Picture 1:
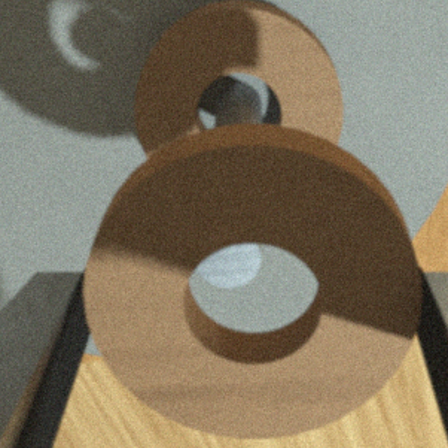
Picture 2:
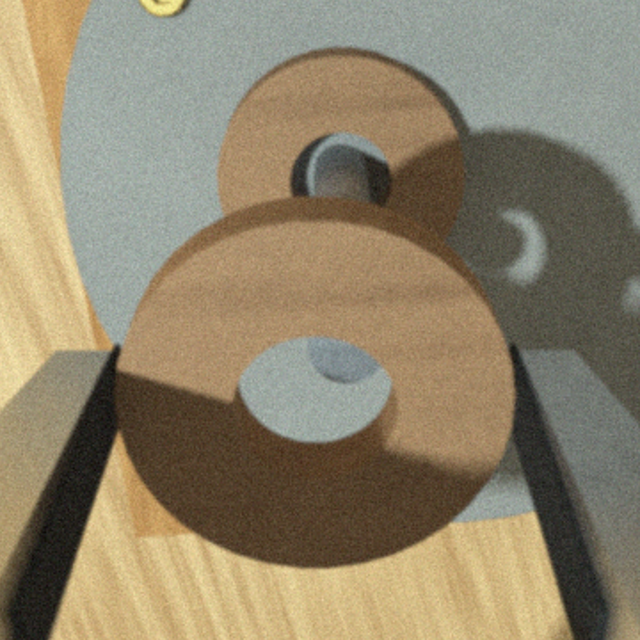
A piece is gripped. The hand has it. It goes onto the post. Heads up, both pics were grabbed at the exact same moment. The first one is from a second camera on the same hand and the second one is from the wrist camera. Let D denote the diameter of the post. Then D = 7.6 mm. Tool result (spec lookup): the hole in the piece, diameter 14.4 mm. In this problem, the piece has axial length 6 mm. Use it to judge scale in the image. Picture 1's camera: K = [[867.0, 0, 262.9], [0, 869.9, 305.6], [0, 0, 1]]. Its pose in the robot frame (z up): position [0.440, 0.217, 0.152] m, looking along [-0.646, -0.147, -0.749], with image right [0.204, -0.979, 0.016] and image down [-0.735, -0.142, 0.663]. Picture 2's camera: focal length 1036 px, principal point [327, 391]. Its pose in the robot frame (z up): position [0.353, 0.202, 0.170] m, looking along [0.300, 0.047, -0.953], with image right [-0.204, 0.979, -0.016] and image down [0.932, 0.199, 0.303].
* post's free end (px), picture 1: [227, 258]
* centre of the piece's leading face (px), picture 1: [253, 276]
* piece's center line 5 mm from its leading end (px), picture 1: [253, 299]
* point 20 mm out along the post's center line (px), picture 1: [220, 355]
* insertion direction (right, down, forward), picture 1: [0.00, -0.50, 0.86]
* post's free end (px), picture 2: [347, 349]
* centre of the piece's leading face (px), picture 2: [315, 376]
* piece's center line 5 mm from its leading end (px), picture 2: [315, 402]
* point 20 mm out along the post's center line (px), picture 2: [351, 461]
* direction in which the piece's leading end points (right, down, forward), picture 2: [-0.01, -0.48, 0.88]
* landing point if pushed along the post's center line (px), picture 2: [315, 352]
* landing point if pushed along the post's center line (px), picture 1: [254, 256]
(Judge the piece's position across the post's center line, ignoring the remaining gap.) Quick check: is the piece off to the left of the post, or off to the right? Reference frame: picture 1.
It's off to the right.
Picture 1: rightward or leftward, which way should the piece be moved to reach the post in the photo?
leftward
